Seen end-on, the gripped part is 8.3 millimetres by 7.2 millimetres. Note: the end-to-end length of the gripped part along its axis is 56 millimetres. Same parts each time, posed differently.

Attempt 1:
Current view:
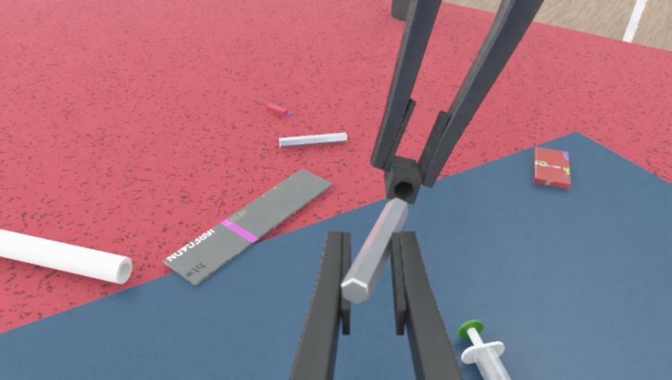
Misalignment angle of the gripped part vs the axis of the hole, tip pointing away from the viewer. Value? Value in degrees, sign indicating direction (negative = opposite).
+6
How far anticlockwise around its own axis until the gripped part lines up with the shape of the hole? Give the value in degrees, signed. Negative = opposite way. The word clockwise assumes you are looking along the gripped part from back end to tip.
+7

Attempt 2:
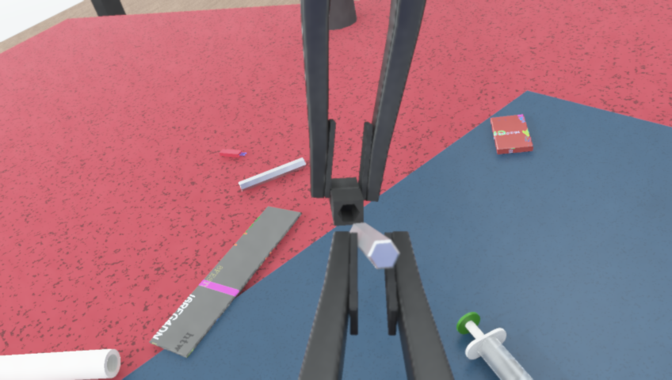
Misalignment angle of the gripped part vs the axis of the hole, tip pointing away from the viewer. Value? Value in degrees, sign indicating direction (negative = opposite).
+22
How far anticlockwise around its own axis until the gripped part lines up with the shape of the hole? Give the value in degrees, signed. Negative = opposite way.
-1

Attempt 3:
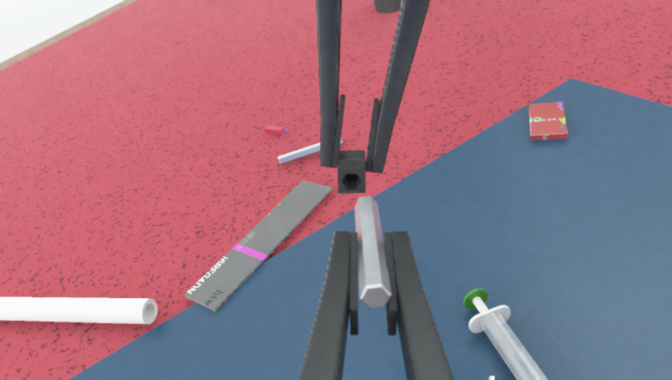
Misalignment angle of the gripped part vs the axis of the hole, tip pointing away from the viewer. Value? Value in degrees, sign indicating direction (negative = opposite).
+2
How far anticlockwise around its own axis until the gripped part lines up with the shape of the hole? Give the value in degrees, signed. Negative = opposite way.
-7

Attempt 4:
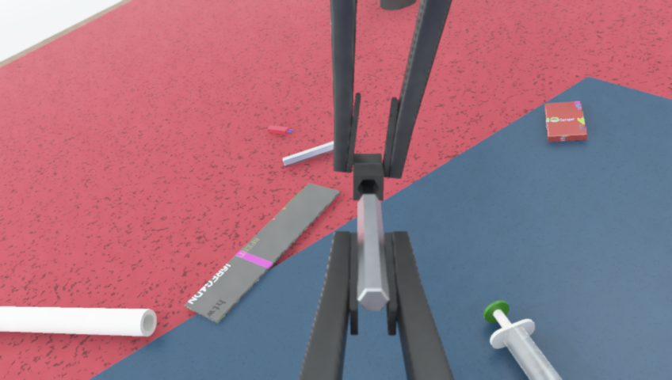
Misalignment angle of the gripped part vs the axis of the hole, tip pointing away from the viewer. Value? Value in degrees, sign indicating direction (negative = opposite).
0
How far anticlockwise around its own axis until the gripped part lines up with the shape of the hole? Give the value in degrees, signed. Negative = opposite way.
0

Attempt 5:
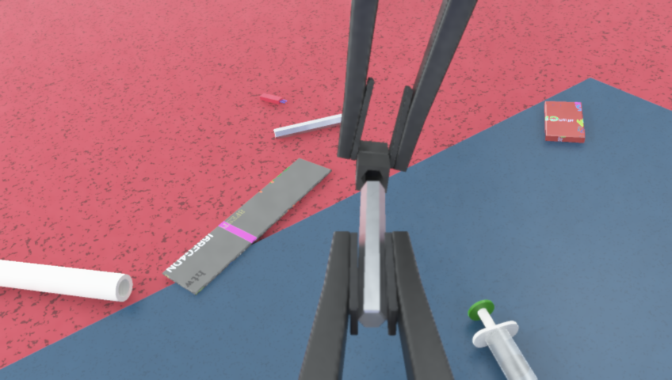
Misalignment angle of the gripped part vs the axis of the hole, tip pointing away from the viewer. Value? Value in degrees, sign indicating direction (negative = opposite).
-10
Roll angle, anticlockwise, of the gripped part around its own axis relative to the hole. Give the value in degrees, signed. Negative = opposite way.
+6

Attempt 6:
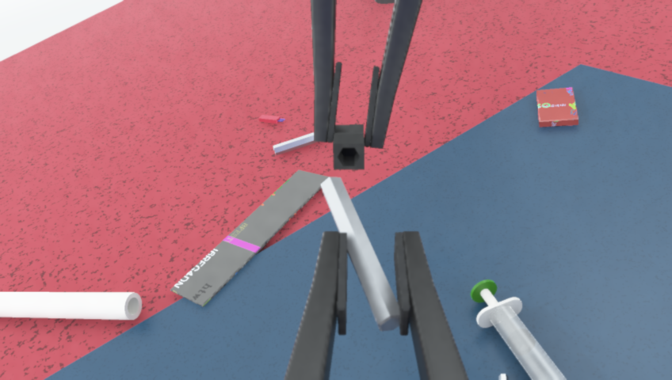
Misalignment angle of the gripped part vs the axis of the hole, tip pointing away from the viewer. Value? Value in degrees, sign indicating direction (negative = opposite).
-20
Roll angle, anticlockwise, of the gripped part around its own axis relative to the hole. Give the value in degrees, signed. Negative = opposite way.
-19

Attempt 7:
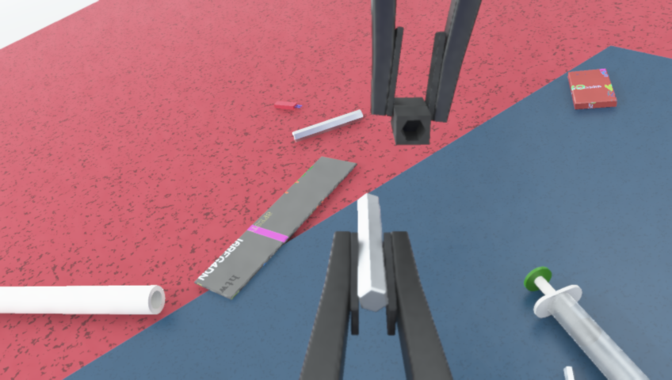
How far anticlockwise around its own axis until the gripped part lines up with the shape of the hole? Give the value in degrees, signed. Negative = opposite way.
+19

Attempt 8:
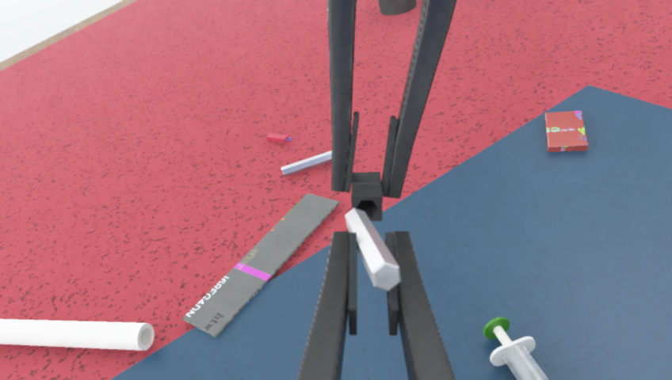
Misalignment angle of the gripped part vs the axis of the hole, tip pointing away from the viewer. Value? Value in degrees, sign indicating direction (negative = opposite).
+13
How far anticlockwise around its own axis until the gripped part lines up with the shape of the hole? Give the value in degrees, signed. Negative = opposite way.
+23
